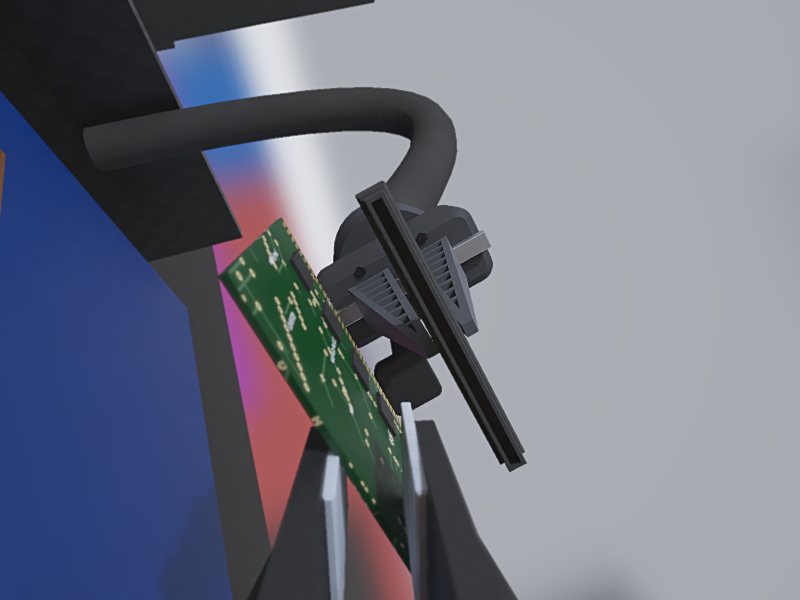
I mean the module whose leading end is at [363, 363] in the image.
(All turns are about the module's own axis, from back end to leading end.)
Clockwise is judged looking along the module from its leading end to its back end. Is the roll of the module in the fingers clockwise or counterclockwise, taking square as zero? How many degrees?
26 deg clockwise
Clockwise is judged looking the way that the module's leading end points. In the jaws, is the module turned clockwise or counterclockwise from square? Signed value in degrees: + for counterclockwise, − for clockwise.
26
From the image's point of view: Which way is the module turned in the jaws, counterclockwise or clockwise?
Counterclockwise
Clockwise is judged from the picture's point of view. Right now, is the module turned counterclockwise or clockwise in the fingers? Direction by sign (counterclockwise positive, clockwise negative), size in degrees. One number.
26
